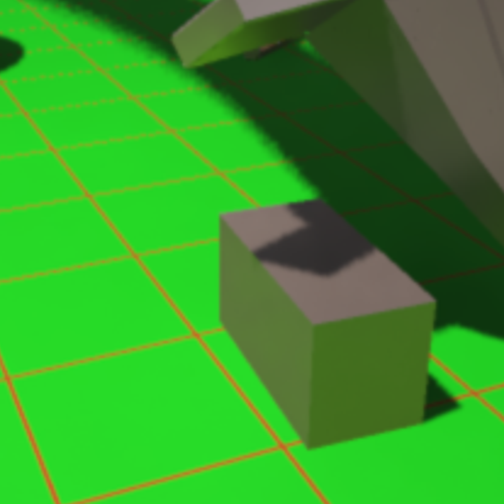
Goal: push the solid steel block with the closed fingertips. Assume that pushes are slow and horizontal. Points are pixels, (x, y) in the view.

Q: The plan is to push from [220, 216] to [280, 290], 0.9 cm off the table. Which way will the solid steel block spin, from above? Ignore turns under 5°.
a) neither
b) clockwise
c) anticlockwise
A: a
